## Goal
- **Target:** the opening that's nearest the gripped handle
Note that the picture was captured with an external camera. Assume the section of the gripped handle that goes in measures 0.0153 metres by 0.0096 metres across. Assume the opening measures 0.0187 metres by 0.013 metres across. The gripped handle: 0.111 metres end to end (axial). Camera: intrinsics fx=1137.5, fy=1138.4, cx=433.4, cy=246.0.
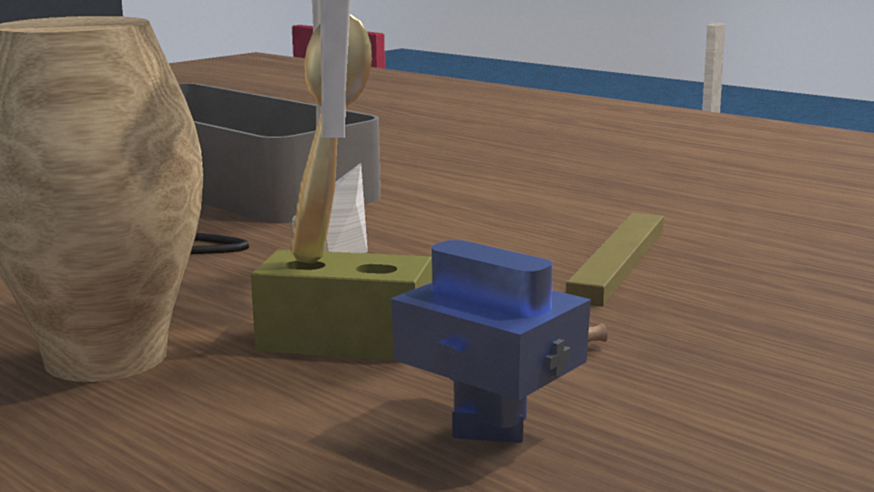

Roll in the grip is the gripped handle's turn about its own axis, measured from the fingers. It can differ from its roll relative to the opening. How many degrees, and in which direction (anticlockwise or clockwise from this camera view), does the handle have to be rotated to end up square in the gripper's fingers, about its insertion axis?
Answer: 11°, anticlockwise
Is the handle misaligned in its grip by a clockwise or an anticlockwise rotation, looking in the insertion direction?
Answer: Clockwise
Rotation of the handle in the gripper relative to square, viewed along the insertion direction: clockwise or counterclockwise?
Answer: Clockwise
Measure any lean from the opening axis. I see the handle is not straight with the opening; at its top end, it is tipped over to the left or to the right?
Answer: It is tipped to the right.
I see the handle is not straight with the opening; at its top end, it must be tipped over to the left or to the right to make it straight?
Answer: It must be tipped to the left.
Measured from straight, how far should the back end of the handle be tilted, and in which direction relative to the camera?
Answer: 4°, away from the camera
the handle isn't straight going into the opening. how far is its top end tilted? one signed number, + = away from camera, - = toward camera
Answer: -4°
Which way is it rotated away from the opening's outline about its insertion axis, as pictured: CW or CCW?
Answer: CCW
